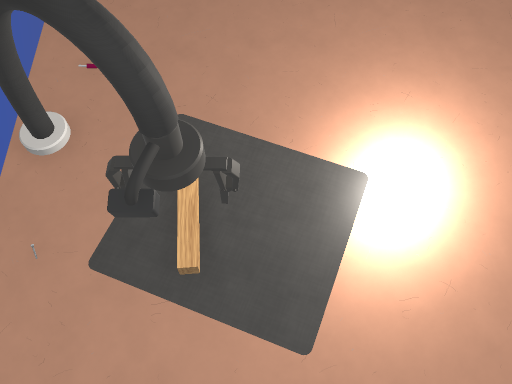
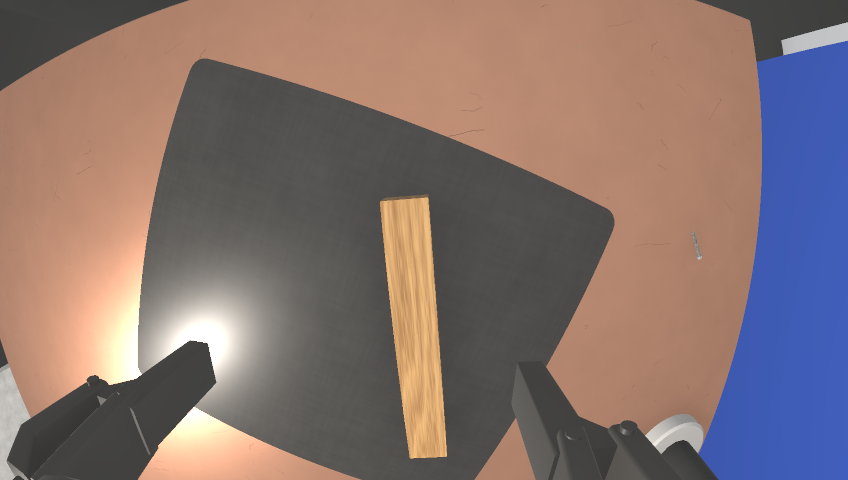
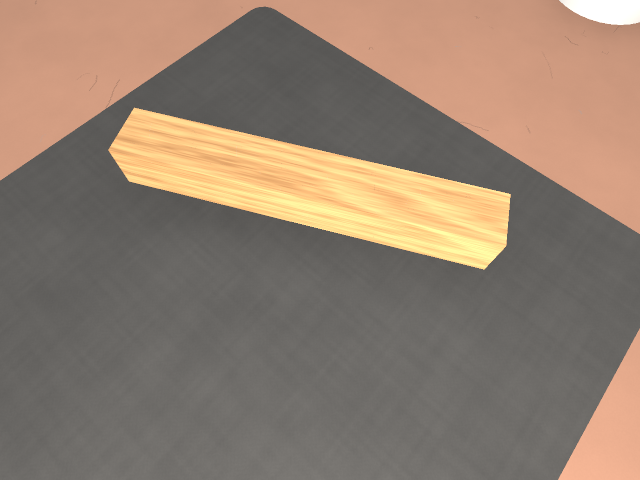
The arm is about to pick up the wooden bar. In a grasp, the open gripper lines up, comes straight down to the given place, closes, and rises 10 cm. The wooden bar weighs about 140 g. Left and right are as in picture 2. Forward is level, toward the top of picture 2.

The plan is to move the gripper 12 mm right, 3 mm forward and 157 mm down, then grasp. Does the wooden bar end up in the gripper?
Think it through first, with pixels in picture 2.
Open fingertips: (337, 259) and (486, 263)
Their height above the table: 20 mm
Way in: clear.
The fingers overlap it by 12 mm from their tips.
Width at the pads: 34 mm
Once gripped, the pads press on it about 5° from head-on.
Weight: about 140 g
Center of mass: (418, 340), 67 mm horizontally from the middle of where it's gripped
The pads can hold that.
Answer: Yes

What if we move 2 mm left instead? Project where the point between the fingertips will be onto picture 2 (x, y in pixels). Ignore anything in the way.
(347, 380)

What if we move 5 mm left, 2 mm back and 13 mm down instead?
(347, 366)

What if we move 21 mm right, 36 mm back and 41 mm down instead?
(418, 399)

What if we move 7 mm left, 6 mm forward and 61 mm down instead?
(361, 303)

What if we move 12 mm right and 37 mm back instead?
(391, 460)

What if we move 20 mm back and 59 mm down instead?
(377, 352)

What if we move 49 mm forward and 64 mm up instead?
(241, 319)

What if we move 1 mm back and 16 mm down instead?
(360, 360)
